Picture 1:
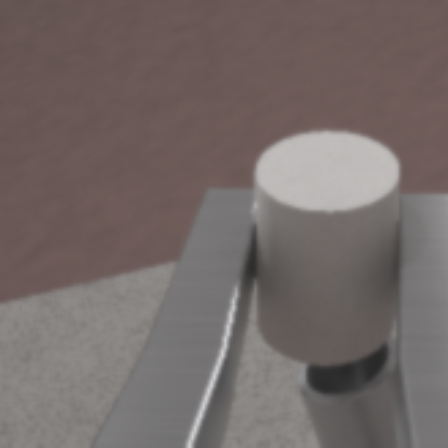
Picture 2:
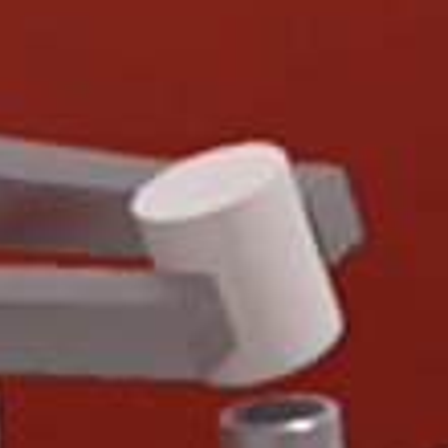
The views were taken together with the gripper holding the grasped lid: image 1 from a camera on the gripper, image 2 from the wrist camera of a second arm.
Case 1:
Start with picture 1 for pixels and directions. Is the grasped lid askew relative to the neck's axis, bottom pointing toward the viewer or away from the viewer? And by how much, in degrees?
Away, 7°
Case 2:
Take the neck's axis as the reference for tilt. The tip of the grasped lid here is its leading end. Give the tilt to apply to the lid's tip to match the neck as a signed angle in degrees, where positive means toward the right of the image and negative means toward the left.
+17°
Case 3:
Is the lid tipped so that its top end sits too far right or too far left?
right
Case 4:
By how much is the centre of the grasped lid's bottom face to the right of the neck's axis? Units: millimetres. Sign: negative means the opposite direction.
-1
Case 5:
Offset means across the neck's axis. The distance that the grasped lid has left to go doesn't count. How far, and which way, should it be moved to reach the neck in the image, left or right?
1 mm right
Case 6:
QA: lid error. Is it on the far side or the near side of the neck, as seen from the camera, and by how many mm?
Near side, 1 mm
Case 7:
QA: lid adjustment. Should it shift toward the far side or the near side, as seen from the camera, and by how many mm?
Far side, 1 mm
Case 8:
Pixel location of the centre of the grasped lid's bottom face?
[326, 317]
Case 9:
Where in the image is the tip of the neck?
[347, 362]
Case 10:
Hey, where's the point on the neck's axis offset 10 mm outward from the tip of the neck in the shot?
[324, 296]
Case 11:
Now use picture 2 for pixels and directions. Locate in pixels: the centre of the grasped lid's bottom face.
[267, 345]
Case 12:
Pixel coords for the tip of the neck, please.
[277, 411]
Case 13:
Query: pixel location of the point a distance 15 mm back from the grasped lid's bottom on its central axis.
[226, 230]
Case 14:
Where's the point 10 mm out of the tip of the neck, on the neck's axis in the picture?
[269, 326]
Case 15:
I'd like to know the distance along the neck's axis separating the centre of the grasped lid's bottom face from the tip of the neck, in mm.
8 mm
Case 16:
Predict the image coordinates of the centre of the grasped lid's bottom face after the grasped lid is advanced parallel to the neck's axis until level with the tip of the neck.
[273, 409]
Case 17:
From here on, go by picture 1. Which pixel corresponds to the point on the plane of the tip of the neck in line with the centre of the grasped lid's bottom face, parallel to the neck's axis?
[343, 367]
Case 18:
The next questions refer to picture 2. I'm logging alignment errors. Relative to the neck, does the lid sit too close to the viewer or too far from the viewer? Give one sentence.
It sits too far from the viewer.
